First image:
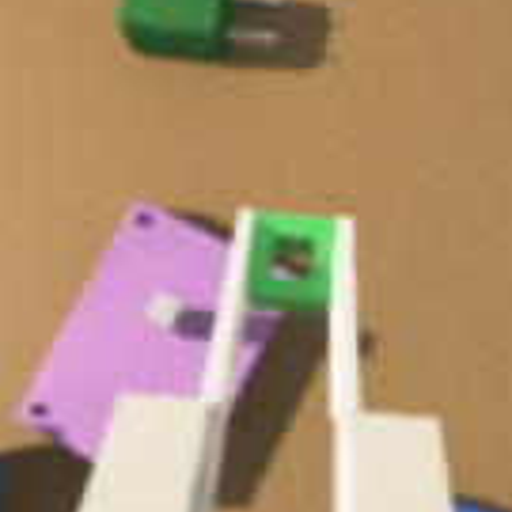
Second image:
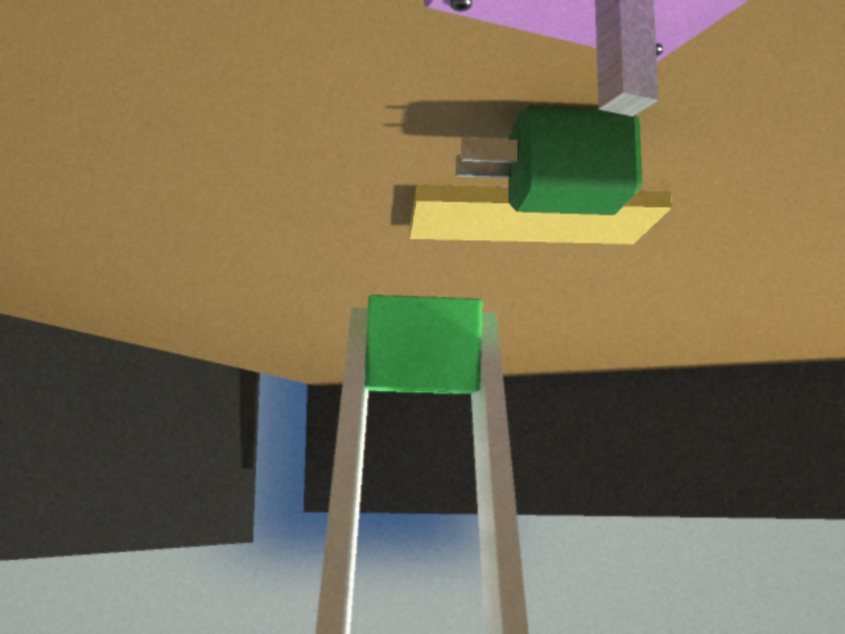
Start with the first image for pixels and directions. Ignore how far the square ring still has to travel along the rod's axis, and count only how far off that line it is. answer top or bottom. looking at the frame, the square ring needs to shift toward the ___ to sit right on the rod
bottom
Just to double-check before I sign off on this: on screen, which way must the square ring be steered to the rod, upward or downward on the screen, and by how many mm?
Downward, 3.3 mm
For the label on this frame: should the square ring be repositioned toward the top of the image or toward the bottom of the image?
Bottom
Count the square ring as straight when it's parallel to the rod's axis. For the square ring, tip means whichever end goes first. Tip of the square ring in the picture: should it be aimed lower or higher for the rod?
higher
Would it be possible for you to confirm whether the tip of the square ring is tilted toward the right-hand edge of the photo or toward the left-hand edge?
It is tilted toward the left-hand edge.
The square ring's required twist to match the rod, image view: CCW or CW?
CW
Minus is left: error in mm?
35.7 mm
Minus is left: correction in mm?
-35.7 mm
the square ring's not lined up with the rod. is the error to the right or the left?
to the right
